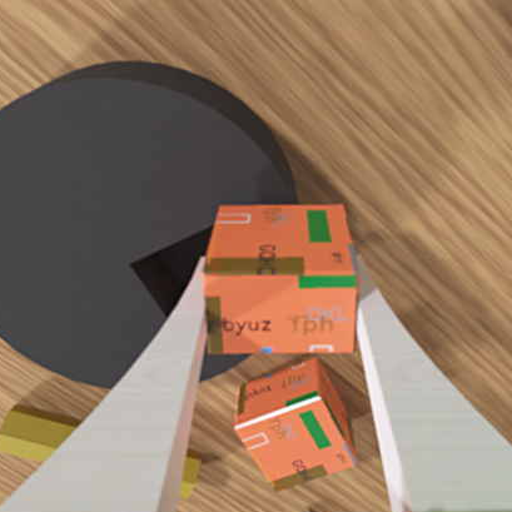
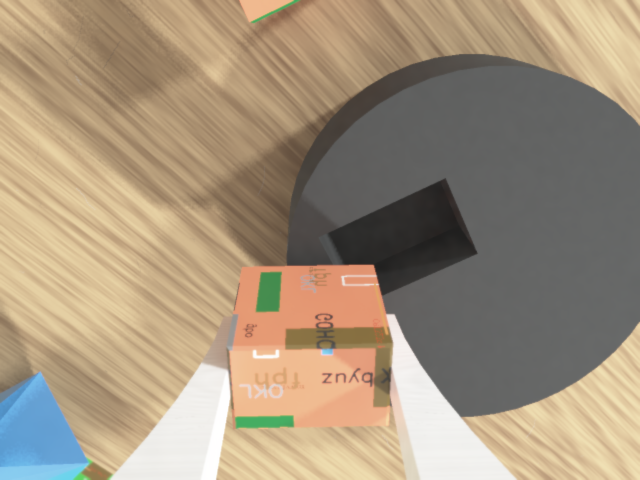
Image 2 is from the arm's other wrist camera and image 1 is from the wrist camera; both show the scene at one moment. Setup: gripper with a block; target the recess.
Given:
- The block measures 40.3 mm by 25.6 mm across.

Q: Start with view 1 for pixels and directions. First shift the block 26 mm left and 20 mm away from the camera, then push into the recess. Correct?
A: Not yet. Roll the block 26° counterclockwise, as seen from its tail end. Then make that move, and guide it straight in.
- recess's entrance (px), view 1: (201, 271)
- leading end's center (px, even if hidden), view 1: (282, 239)
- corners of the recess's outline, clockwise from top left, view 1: (128, 264), (235, 214), (273, 278), (170, 323)
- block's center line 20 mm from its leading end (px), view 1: (281, 269)
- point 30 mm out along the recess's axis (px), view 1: (188, 322)
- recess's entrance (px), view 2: (398, 245)
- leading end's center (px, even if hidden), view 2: (308, 300)
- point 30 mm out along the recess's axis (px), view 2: (415, 291)
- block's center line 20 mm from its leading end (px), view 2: (309, 336)
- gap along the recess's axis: 6 mm
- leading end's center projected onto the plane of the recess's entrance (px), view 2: (308, 291)
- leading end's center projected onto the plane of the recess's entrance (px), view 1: (281, 230)
